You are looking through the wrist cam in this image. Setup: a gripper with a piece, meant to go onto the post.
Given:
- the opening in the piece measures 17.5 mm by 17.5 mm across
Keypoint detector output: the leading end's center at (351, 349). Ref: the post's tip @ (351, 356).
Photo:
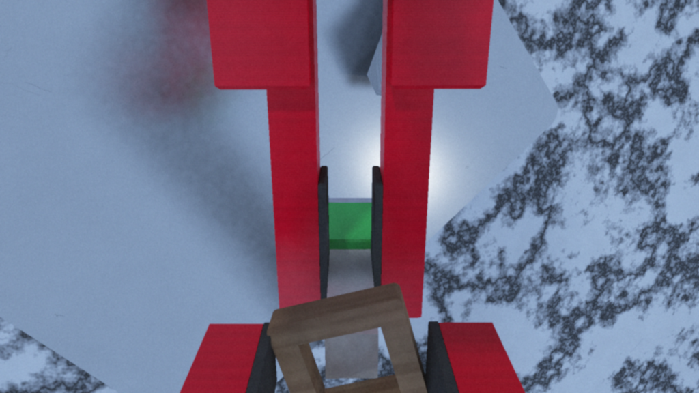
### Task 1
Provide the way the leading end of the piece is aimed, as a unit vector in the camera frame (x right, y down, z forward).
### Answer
[0.04, -0.35, 0.94]
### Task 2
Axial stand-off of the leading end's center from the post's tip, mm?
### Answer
3.3 mm
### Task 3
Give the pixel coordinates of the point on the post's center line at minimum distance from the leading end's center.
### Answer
(351, 365)
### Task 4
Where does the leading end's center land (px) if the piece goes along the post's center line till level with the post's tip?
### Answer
(351, 340)
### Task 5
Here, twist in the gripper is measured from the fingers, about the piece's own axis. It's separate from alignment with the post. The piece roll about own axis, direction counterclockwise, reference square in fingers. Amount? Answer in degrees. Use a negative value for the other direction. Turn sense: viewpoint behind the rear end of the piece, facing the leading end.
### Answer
+16
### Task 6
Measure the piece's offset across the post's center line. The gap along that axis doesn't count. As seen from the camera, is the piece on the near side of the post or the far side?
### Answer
near
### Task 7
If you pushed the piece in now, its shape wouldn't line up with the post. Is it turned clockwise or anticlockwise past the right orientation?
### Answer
It's turned anticlockwise past it.
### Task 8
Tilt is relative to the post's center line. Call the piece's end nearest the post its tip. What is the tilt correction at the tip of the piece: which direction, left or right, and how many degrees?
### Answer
Left, 3°
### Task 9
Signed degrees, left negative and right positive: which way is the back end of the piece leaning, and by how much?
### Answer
-3°
